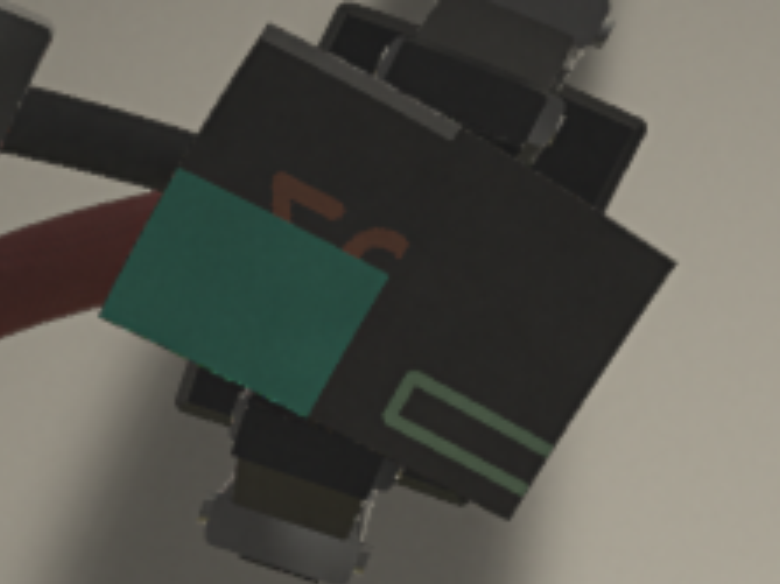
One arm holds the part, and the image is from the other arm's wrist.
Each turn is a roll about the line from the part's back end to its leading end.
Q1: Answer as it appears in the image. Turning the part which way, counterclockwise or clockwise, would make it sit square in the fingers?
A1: Counterclockwise
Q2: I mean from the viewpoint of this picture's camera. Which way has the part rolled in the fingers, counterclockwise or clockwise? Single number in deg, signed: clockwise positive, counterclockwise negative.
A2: 9
